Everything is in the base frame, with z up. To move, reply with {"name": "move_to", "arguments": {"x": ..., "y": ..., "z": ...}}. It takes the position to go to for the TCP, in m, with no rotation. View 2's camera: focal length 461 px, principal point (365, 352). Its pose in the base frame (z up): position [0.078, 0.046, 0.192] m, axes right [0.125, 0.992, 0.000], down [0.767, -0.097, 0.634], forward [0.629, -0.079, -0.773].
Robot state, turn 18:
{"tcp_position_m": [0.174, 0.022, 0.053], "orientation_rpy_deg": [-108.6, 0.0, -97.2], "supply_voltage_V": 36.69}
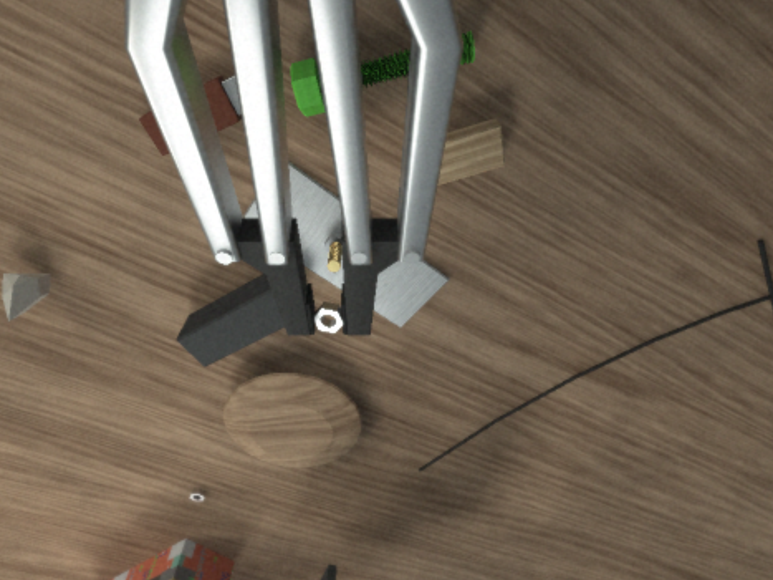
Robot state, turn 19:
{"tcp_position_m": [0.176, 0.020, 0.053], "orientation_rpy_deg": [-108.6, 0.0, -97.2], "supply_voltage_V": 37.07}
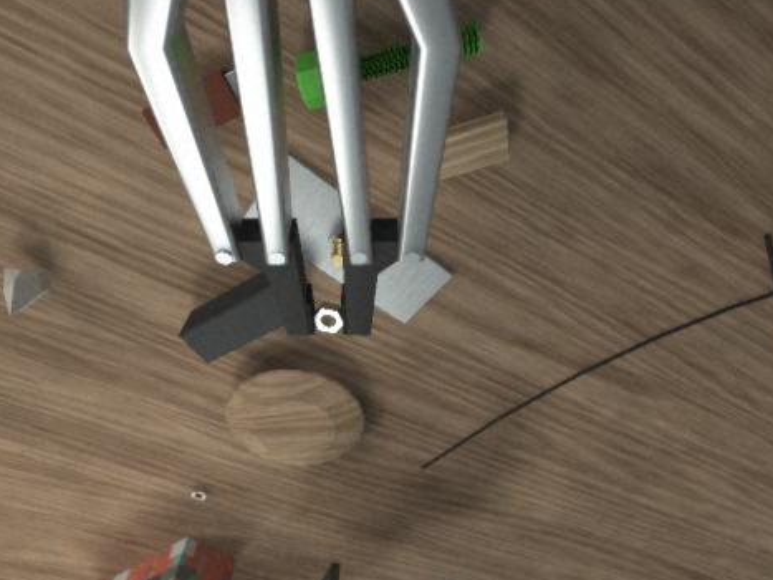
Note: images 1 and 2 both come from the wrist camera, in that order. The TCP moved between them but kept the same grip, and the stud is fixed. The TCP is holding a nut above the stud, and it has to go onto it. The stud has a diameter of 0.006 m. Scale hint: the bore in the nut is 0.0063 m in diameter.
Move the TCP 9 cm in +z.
{"name": "move_to", "arguments": {"x": 0.176, "y": 0.020, "z": 0.143}}

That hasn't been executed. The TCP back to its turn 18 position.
{"name": "move_to", "arguments": {"x": 0.174, "y": 0.022, "z": 0.053}}
